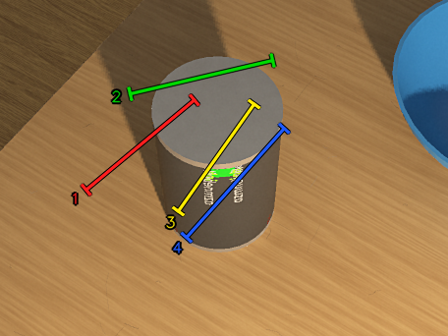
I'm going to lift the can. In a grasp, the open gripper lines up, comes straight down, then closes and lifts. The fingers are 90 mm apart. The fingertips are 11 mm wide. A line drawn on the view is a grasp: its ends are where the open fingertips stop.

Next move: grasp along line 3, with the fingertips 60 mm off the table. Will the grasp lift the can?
Yes.
